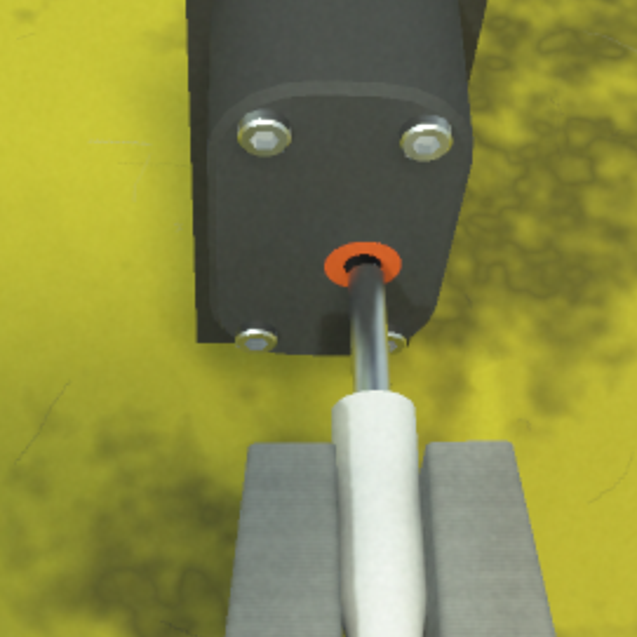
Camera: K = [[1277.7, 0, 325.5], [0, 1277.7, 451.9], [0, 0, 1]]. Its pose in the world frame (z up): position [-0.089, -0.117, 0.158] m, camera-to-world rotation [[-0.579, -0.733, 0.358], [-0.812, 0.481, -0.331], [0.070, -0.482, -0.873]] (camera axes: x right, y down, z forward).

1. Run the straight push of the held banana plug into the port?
Yes. It's lined up and straight, so slide it straight in.
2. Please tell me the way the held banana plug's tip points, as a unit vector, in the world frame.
[0.83, -0.56, 0.00]
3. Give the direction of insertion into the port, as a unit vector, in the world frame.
[0.83, -0.56, 0.00]
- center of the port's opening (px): (362,265)
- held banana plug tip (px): (365,271)
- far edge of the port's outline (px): (363,277)
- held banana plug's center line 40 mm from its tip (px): (383,613)
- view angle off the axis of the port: 53°
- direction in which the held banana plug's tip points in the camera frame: [-0.03, -0.88, 0.48]
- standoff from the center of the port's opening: 1 mm
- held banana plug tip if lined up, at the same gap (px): (363,273)
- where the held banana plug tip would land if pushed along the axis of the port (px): (365,263)
